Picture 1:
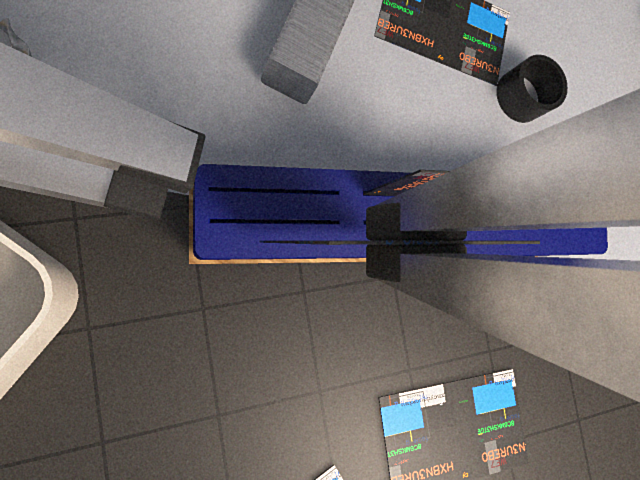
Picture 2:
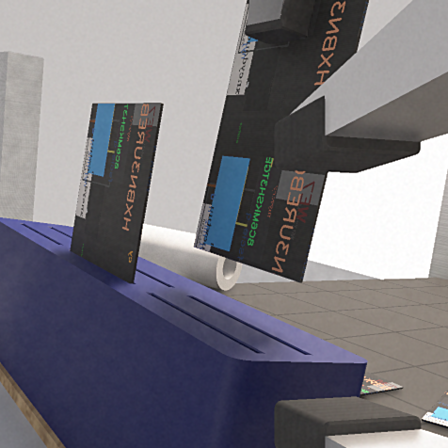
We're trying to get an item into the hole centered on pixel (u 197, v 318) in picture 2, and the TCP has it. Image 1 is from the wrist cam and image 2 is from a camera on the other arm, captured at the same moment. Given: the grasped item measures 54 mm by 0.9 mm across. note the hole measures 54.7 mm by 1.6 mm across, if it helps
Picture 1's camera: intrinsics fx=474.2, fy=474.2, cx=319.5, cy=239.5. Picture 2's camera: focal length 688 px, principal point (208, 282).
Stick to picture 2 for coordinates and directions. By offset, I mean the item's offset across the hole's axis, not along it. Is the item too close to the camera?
No.
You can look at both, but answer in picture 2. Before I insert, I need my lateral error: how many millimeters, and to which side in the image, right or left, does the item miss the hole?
9 mm, right
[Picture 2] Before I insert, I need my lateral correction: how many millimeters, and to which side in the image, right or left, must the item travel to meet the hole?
9 mm, left
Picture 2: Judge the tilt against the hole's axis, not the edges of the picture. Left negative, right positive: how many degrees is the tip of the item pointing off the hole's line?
-2.0°
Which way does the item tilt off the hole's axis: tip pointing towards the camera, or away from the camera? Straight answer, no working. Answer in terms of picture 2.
towards
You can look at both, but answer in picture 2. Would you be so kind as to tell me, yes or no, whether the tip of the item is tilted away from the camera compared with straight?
No
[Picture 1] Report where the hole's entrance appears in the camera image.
(276, 190)
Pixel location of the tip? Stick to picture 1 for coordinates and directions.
(326, 241)
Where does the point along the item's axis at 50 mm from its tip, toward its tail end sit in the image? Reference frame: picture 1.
(377, 241)
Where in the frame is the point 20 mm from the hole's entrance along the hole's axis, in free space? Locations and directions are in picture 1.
(286, 182)
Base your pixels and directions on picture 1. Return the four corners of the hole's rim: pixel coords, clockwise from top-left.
(211, 186), (337, 190), (337, 194), (211, 190)
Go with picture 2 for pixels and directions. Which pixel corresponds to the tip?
(241, 263)
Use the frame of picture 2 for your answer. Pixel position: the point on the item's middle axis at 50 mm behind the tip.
(282, 82)
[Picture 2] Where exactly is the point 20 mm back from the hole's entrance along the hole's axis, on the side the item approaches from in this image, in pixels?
(211, 237)
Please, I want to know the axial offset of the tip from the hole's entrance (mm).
12 mm
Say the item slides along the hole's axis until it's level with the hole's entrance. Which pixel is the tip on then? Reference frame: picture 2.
(233, 305)
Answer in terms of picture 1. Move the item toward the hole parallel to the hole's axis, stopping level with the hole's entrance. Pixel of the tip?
(318, 242)
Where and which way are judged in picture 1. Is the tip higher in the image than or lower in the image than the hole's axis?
lower
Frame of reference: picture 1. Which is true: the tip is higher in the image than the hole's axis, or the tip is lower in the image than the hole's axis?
lower
